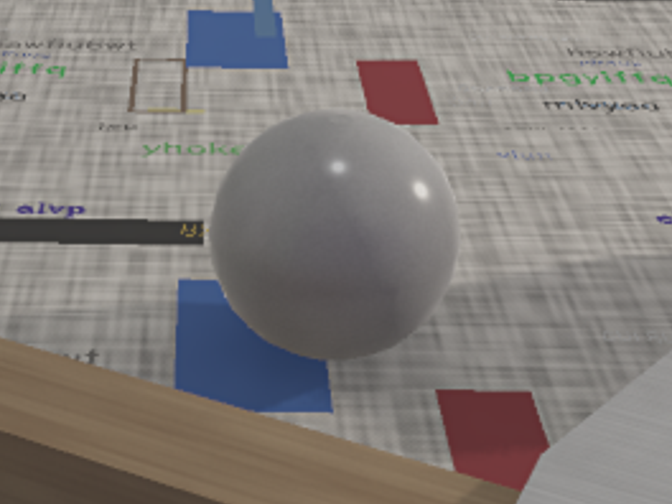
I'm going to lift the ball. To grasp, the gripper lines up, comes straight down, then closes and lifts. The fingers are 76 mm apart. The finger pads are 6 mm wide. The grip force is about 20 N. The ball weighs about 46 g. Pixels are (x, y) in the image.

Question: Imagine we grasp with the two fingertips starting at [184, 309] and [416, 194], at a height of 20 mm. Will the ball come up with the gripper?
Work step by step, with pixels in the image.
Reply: Way in: clear.
The fingers overlap it by 32 mm from their tips.
Width at the pads: 51 mm
Once gripped, the pads press on it about 10° from head-on.
Weight: about 46 g
Center of mass: [333, 234], 7 mm horizontally from the middle of where it's gripped
The pads can hold that.
Answer: Yes
